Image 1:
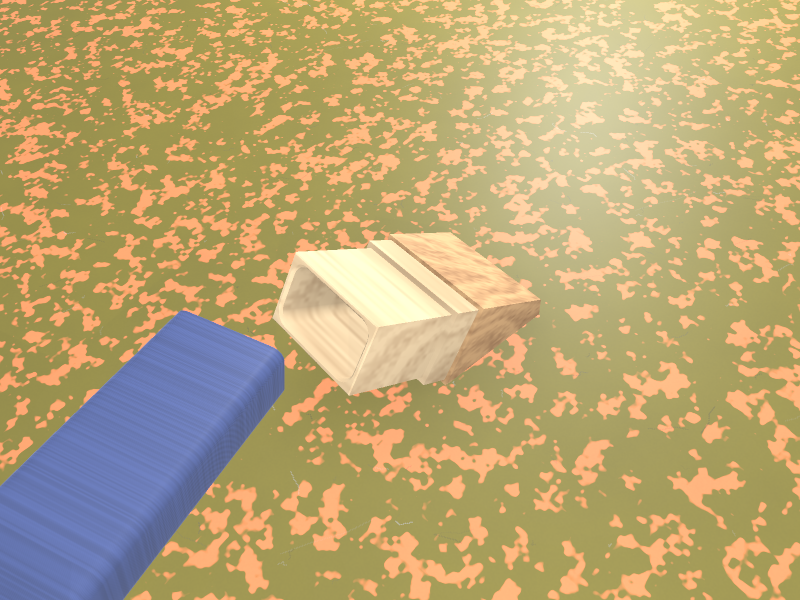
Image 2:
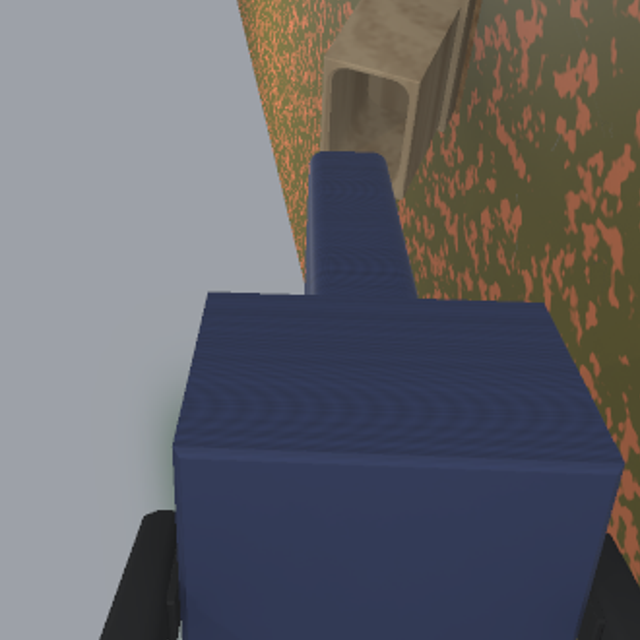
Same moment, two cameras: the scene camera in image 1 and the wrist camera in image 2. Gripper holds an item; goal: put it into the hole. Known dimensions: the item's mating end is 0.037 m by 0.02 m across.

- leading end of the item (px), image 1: (231, 352)
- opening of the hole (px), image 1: (320, 322)
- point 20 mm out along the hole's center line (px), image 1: (272, 329)
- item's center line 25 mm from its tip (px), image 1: (180, 409)
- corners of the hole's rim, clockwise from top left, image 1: (296, 261), (370, 329), (346, 385), (277, 316)
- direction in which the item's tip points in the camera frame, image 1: [0.41, -0.59, 0.70]
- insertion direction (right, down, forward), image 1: [0.67, -0.09, 0.74]
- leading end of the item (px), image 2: (344, 219)
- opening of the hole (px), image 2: (364, 133)
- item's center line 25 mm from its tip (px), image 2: (348, 258)
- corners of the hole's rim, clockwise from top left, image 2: (331, 66), (410, 87), (395, 193), (326, 172)
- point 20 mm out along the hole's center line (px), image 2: (339, 179)
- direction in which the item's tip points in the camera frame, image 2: [0.04, -0.49, 0.87]
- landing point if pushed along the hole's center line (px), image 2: (387, 140)
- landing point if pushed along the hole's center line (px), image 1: (314, 338)
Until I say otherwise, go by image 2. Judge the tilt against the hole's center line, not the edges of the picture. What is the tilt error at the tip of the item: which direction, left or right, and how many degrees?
Left, 11°
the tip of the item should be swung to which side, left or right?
right
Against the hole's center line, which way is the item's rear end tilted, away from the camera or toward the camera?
toward
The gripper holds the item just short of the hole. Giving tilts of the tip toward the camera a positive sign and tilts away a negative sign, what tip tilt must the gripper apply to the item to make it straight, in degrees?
+31°
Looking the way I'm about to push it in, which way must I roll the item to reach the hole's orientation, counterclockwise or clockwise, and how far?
Clockwise, 4°.
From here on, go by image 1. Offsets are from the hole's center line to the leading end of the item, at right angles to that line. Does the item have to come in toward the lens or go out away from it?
in
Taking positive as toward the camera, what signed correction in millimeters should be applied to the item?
+4.6 mm
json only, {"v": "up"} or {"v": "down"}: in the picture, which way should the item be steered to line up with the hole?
{"v": "up"}
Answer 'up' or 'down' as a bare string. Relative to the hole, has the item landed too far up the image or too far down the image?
down
